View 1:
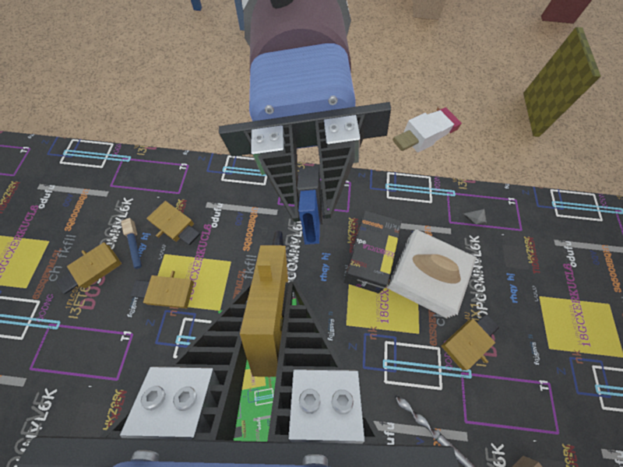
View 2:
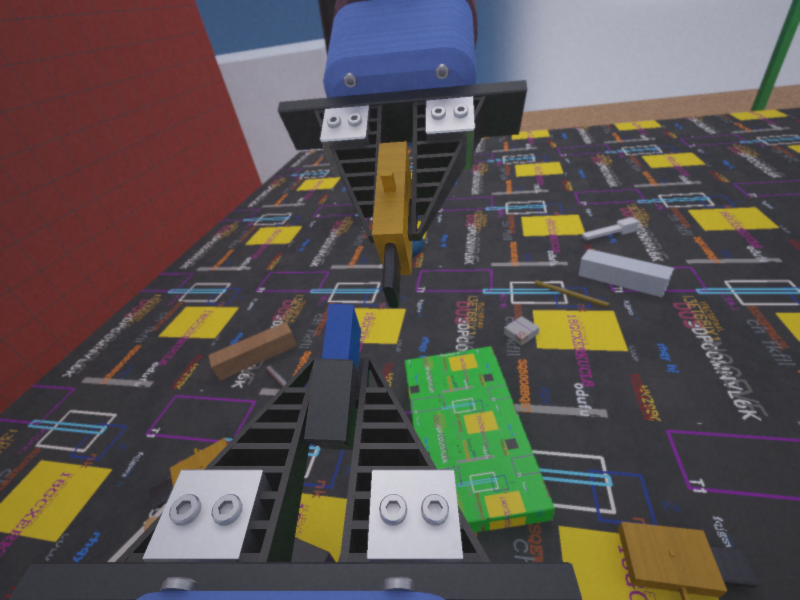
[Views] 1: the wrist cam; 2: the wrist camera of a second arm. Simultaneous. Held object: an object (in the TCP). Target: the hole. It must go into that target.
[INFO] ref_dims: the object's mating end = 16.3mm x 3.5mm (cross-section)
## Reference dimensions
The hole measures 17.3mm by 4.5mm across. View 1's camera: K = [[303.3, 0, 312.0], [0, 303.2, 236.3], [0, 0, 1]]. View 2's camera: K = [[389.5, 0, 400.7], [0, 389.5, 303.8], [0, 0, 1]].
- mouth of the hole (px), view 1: x=309, y=228
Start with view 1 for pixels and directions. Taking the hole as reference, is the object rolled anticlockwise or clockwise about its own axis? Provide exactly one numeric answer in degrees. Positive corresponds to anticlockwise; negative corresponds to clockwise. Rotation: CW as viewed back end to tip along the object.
-6.1
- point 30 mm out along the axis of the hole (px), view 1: x=307, y=277
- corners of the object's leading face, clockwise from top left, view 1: x=274, y=230, x=282, y=230, x=284, y=256, x=277, y=256
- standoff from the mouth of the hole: 0.76 cm
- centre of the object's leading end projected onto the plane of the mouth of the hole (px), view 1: x=281, y=233
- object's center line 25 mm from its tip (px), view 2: x=394, y=232
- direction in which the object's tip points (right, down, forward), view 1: [0.02, -0.64, 0.77]
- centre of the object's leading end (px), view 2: x=391, y=298
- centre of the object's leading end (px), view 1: x=279, y=244
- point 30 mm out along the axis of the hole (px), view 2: x=354, y=234
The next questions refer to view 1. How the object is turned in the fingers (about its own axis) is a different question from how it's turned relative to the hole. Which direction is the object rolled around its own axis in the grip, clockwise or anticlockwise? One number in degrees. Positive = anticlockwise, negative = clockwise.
0.0
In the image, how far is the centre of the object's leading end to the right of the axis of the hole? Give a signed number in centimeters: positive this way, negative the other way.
-1.24
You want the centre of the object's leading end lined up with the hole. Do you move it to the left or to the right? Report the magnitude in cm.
1.24 cm right
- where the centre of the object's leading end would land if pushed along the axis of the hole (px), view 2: x=389, y=320
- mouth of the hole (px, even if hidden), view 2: x=346, y=317
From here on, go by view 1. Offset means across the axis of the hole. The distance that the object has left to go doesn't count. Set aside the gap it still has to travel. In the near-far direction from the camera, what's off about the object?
It's too far from the camera.
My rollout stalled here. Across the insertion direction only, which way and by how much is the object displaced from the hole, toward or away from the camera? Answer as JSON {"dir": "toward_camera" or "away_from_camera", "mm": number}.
{"dir": "away_from_camera", "mm": 4.7}
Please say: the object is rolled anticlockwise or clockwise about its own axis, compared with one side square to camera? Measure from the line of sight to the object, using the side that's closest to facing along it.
anticlockwise
